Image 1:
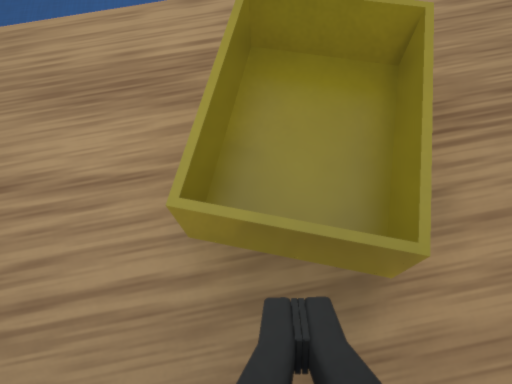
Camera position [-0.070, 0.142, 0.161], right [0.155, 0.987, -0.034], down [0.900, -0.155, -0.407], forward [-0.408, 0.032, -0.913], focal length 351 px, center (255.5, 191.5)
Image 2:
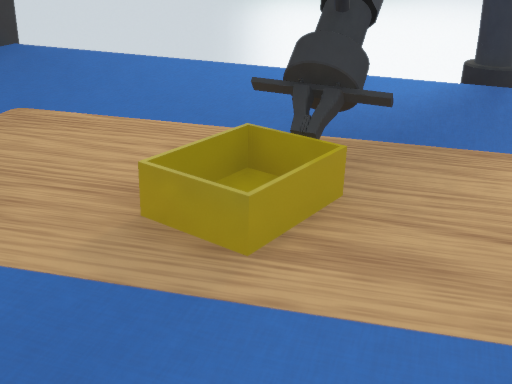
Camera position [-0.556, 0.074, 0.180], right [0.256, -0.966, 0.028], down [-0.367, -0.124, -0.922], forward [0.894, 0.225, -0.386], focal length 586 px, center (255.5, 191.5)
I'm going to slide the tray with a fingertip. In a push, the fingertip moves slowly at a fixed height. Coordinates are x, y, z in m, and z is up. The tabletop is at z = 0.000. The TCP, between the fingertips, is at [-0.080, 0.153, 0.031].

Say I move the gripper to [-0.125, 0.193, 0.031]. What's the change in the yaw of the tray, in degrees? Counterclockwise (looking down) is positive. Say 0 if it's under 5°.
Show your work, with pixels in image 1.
The push goes from [296, 314] to [369, 181].
In image 1, it goes mostly up.
The center of mass is at [310, 126]. Projected to the push's height, it's at [314, 106].
The push's line passes right of the center of mass.
Pushing up, right of the center of mass, turns it counterclockwise.
Answer: 18

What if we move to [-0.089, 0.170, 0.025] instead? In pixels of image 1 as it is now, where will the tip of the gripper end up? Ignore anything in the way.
[335, 282]

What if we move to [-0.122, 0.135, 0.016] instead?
[233, 223]

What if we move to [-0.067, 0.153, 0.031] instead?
[304, 353]

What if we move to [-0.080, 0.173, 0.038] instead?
[357, 302]

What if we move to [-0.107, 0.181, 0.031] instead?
[354, 227]
